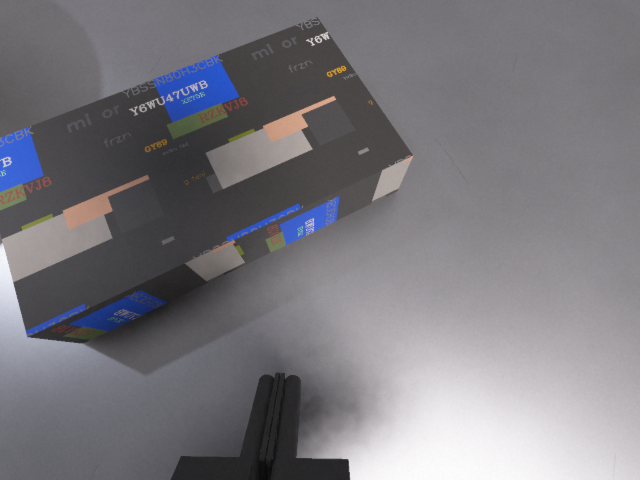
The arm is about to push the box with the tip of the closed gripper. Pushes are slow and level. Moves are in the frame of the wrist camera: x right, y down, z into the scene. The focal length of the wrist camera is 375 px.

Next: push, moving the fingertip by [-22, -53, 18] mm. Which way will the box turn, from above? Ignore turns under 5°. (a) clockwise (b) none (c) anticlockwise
b
